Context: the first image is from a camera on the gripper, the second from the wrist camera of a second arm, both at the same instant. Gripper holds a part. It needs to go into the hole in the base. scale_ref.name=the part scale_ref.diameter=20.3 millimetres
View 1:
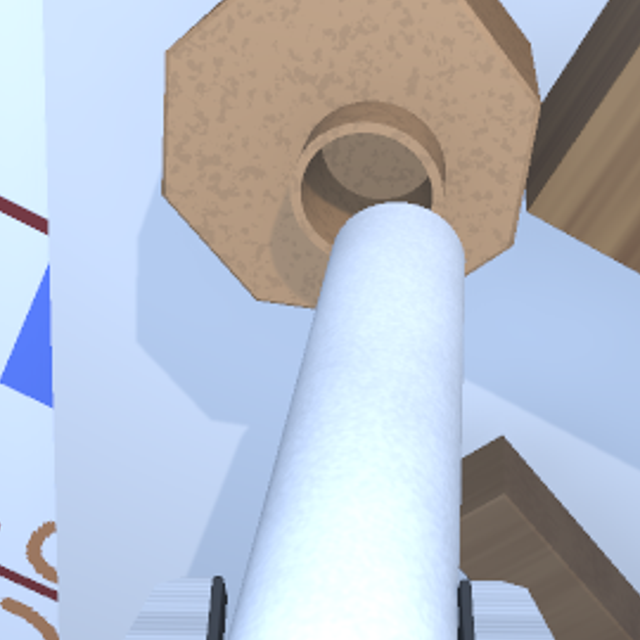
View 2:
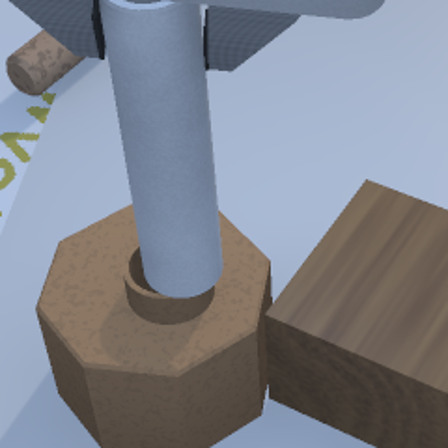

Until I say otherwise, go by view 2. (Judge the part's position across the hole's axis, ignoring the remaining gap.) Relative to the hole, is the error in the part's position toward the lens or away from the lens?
Toward the lens
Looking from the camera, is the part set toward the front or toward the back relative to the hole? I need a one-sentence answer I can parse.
It is set toward the front.
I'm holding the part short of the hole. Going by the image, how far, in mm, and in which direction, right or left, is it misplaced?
4 mm, right
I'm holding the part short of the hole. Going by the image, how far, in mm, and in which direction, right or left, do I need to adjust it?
4 mm, left
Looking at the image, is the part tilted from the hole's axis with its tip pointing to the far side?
yes
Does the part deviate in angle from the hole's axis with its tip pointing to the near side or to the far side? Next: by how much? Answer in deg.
far side, 2°
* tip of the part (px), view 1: (397, 263)
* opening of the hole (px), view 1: (366, 196)
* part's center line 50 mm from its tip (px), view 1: (367, 479)
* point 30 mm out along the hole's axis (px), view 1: (343, 282)
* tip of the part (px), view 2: (183, 266)
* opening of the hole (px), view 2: (167, 264)
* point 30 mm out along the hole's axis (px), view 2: (155, 182)
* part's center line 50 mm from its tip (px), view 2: (165, 125)
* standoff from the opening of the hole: 8 mm
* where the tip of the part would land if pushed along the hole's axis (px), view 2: (185, 286)
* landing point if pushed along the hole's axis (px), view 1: (401, 242)
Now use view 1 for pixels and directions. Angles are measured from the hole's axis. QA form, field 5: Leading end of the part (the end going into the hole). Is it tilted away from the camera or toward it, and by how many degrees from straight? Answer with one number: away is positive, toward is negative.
-2°
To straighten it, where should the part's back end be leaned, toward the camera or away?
It should be leaned toward the camera.
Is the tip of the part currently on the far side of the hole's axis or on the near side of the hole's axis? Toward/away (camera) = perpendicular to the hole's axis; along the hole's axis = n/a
far side
